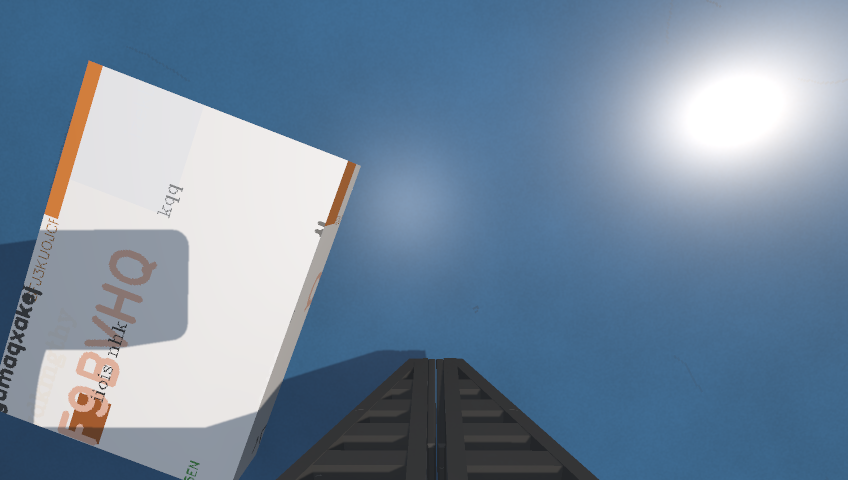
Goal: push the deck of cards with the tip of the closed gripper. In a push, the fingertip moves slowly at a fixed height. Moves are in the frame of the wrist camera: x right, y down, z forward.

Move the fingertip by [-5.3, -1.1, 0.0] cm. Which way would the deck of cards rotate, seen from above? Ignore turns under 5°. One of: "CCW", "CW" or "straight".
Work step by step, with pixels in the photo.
The push goes from [435, 383] to [223, 340].
In the photo, it goes mostly left.
The center of mass is at [182, 281]. Projected to the push's height, it's at [174, 283].
The push's line passes below the center of mass.
Pushing left, below the center of mass, turns it clockwise.
Answer: CW
